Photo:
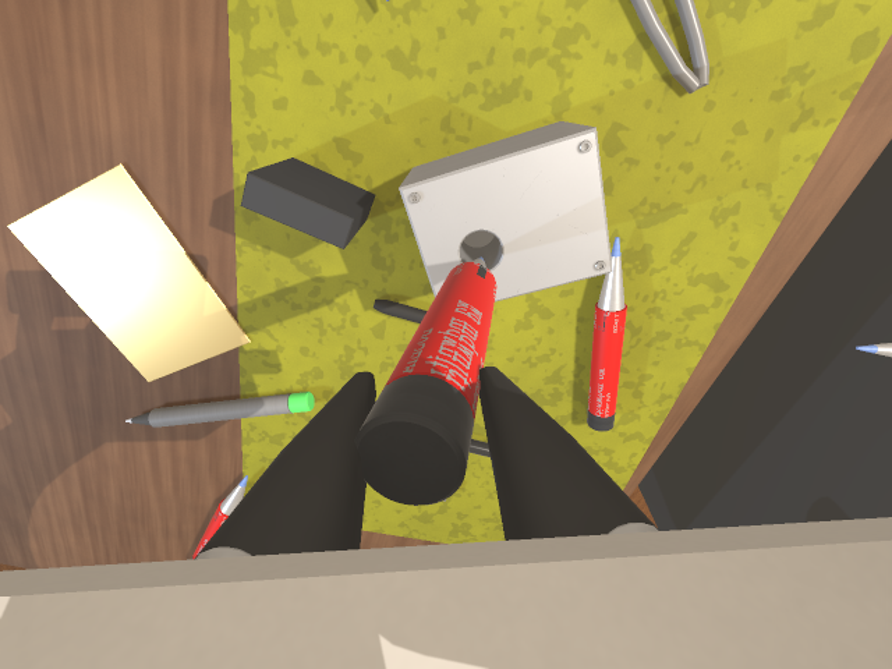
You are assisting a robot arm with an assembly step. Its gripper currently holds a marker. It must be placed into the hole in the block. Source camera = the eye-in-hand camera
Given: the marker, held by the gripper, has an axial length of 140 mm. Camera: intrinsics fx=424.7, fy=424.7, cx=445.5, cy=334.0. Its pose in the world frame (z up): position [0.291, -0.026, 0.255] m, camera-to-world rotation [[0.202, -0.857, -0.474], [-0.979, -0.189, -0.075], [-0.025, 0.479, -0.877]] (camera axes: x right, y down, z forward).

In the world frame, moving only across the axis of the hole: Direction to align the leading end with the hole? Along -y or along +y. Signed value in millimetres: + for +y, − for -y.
+0.7

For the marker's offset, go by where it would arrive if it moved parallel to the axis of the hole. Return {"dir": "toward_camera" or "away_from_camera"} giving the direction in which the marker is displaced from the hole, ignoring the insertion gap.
{"dir": "away_from_camera"}

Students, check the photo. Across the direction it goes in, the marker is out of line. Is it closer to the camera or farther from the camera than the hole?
Farther

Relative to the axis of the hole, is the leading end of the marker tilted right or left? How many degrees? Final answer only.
Right, 7 degrees

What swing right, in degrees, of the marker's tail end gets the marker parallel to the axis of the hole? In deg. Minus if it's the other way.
+7

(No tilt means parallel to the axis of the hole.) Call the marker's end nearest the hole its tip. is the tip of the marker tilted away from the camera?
yes

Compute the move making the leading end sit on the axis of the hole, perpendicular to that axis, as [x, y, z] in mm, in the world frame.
[2.9, 0.7, 0.0]

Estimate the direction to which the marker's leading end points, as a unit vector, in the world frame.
[-0.06, -0.15, -0.99]

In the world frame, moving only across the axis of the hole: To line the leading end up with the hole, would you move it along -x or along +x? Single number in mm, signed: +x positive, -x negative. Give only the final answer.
+2.9
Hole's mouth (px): (480, 252)
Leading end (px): (480, 258)
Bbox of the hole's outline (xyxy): [459, 231, 502, 272]
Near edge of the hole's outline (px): (477, 231)
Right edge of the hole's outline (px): (502, 248)
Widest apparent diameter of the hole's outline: 43 px
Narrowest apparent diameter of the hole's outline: 41 px
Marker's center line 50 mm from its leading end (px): (468, 292)
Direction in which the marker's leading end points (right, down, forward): [0.16, -0.40, 0.90]
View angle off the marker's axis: 14 degrees
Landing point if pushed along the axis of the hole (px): (480, 258)
